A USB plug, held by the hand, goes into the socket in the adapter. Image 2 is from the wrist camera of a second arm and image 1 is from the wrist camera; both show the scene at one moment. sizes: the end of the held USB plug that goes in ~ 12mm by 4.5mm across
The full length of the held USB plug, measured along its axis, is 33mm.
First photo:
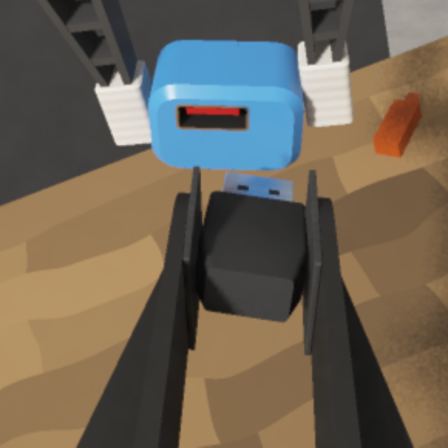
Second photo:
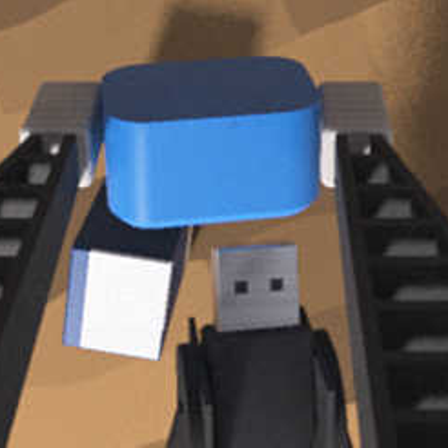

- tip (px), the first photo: [258, 187]
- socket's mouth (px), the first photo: [212, 117]
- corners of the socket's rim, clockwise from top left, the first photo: [177, 106], [246, 108], [246, 129], [179, 127]
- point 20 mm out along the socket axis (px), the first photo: [204, 198]
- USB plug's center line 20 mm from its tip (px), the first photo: [252, 245]
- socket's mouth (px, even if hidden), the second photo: [198, 208]
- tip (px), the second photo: [253, 244]
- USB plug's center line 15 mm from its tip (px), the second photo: [256, 347]
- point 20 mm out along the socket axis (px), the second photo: [202, 333]
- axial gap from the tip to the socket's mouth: 10.4 mm
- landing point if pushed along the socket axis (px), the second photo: [253, 180]
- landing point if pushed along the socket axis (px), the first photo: [259, 147]
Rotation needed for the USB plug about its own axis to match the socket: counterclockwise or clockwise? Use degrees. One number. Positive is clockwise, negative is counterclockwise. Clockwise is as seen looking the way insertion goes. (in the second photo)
-6
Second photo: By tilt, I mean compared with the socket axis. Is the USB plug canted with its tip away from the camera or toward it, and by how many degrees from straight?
Tip away from the camera, 20°
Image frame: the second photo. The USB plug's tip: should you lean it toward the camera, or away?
toward
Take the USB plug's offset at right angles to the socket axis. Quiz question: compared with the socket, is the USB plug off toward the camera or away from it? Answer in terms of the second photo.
Away from it
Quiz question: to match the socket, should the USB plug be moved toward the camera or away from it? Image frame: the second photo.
Toward it
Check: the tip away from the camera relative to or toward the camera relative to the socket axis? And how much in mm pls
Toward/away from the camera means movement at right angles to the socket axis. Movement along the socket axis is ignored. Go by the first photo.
6.6 mm away
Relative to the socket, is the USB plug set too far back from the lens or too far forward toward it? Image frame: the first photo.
Too far back from the lens, 6.6 mm.
